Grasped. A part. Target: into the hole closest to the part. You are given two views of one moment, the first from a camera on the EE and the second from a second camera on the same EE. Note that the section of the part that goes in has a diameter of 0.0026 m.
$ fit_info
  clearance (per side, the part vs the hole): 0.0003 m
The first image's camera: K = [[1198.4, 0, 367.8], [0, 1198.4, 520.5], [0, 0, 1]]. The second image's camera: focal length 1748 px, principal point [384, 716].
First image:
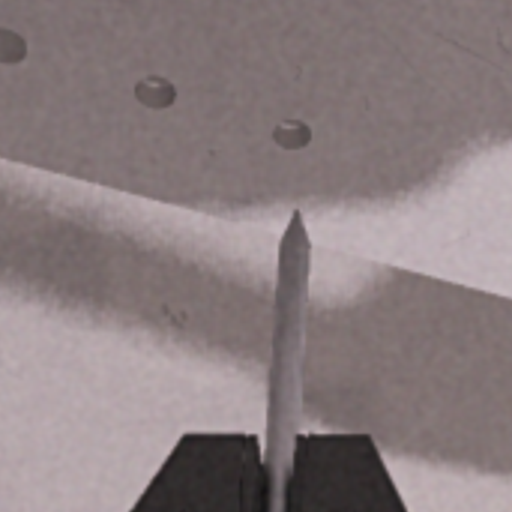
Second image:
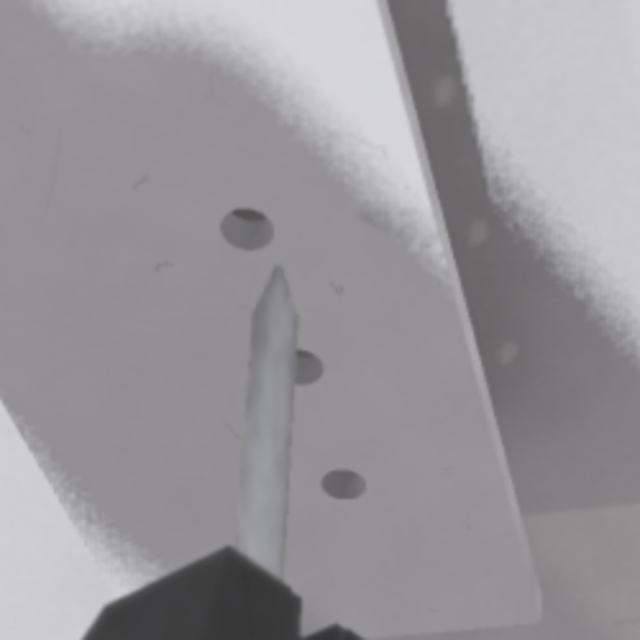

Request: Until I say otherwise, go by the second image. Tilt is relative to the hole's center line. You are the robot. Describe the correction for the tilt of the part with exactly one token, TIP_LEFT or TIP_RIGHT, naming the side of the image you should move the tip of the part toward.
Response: TIP_RIGHT
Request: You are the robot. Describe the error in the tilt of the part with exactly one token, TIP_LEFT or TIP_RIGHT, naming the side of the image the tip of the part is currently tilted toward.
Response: TIP_LEFT
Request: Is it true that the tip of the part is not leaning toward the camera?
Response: No
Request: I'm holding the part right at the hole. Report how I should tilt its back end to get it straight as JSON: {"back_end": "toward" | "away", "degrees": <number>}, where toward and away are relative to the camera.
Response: {"back_end": "toward", "degrees": 2.5}
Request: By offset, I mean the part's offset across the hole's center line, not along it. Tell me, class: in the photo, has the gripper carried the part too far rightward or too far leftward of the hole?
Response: It has carried it too far rightward.
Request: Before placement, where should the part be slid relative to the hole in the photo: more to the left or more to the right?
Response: It should be slid more to the left.
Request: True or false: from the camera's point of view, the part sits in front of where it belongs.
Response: True
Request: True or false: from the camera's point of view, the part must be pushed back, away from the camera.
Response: True
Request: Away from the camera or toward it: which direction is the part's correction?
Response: Away from the camera.
